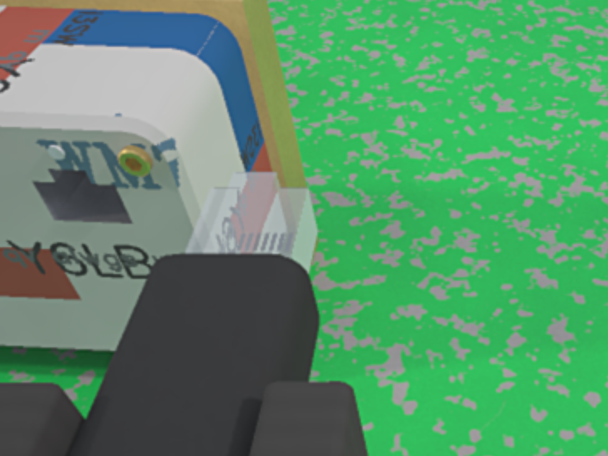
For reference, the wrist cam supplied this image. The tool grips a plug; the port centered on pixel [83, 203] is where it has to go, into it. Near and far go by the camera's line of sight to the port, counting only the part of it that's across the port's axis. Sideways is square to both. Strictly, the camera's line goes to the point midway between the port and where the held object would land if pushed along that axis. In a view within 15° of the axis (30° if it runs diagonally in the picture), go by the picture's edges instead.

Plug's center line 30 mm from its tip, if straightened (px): [188, 404]
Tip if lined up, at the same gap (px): [49, 253]
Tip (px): [266, 209]
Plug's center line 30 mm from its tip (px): [207, 404]
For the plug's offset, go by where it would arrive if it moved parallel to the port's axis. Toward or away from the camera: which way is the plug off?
Toward the camera
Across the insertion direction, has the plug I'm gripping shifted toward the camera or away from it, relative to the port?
It has shifted toward the camera.
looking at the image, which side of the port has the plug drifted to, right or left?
right
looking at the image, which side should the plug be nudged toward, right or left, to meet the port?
left
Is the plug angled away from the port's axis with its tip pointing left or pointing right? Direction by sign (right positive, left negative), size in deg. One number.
-3
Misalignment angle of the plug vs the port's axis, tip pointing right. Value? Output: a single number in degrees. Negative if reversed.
-3
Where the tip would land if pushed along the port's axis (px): [286, 157]
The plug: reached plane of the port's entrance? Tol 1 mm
No
